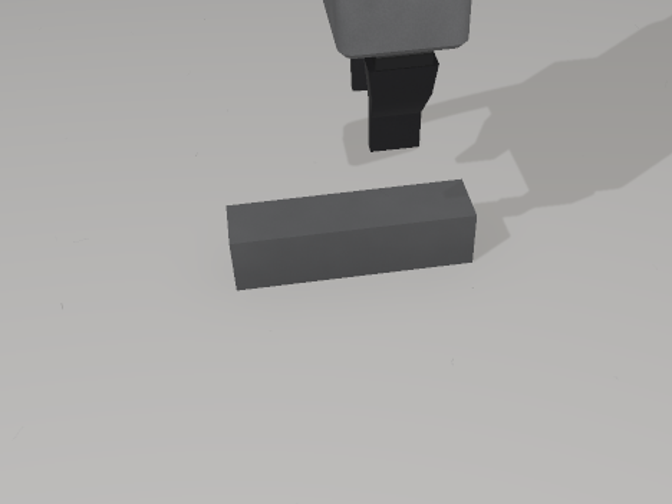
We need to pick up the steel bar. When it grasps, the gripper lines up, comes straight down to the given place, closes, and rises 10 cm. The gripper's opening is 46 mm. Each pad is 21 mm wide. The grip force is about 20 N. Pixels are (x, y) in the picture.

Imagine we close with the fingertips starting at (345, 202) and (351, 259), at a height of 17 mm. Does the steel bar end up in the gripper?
Yes
